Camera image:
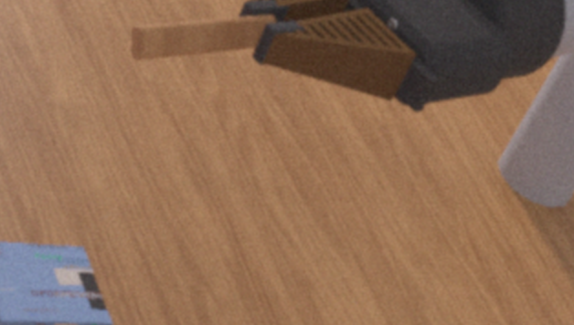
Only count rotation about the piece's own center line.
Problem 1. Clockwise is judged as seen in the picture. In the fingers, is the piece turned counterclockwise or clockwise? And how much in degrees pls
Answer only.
24° counterclockwise
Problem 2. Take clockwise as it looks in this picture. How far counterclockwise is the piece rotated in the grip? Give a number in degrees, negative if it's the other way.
24
